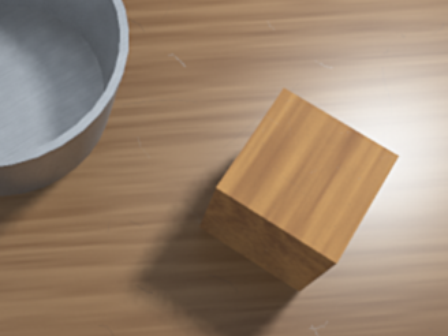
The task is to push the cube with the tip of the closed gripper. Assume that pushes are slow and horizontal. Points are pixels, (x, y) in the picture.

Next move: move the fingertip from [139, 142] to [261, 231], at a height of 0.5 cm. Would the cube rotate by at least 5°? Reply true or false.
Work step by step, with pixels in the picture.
In the picture, it goes mostly right.
The center of mass is at [292, 194]. Projected to the push's height, it's at [280, 209].
The push's line passes below the center of mass.
Pushing right, below the center of mass, turns it counterclockwise.
Answer: true
